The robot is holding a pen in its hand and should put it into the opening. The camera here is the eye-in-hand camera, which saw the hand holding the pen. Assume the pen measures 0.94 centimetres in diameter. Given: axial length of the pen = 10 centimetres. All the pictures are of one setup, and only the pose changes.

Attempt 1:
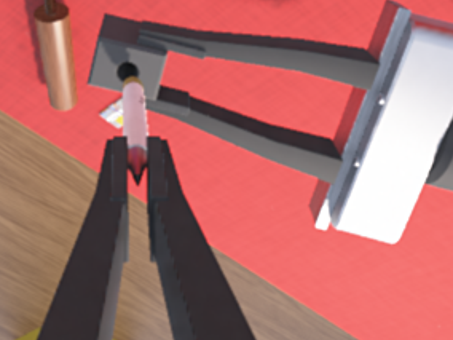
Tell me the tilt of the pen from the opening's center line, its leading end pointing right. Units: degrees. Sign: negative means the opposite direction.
-2
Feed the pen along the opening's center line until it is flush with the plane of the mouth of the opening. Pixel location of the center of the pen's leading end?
[133, 80]
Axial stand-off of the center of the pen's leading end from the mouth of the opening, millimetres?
6.9 mm

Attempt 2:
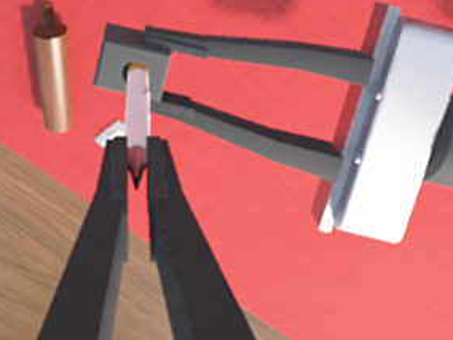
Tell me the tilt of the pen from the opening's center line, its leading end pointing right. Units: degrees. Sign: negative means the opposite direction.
+2
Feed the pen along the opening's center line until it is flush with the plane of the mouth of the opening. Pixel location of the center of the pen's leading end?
[137, 63]
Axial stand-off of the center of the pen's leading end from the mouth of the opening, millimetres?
Unclear at this size: roughly 0 to 24 mm. A closer look would help.

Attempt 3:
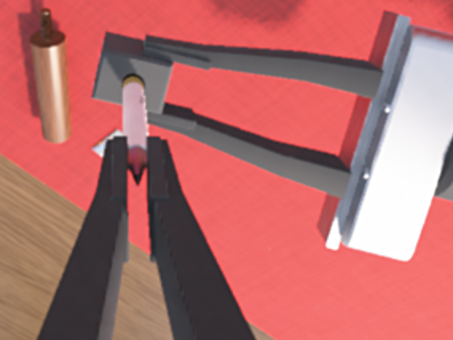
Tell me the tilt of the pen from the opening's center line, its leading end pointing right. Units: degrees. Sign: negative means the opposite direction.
0
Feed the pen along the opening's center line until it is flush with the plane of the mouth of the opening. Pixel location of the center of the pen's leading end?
[132, 84]
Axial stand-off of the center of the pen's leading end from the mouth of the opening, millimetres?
Unclear at this size: roughly 0 to 13 mm. A closer look would help.

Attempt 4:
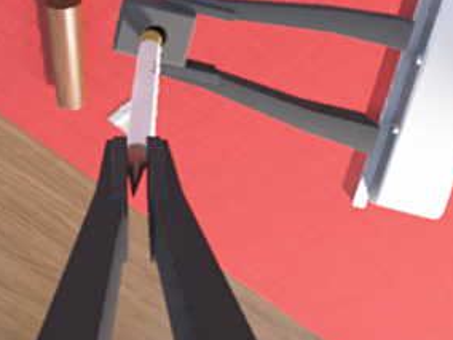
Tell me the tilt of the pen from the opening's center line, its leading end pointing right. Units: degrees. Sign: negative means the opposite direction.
+5
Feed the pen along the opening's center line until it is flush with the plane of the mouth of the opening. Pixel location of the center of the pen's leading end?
[150, 37]
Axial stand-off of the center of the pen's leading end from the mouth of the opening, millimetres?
Unclear from nearly end-on: roughly 0 to 13 mm. A side view would help.
